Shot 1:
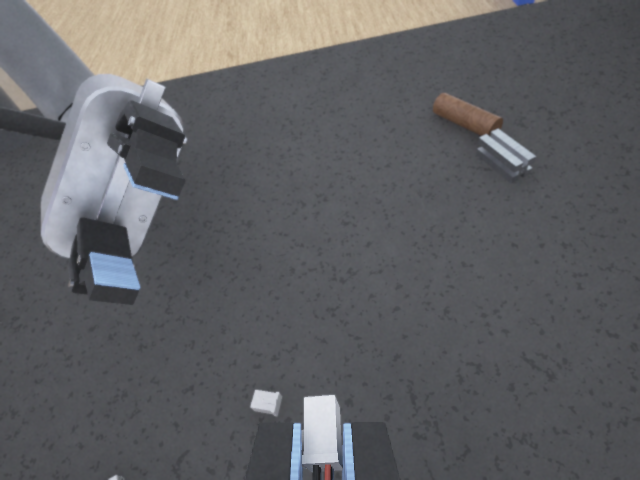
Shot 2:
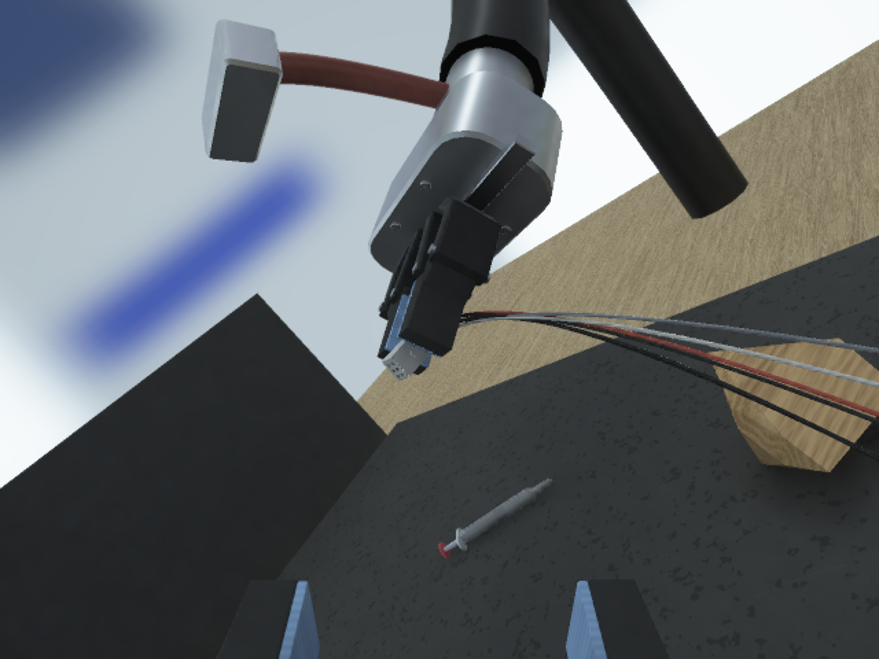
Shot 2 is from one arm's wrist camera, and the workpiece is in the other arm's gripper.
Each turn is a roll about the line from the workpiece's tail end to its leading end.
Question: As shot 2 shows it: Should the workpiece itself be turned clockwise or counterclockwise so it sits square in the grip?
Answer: counterclockwise
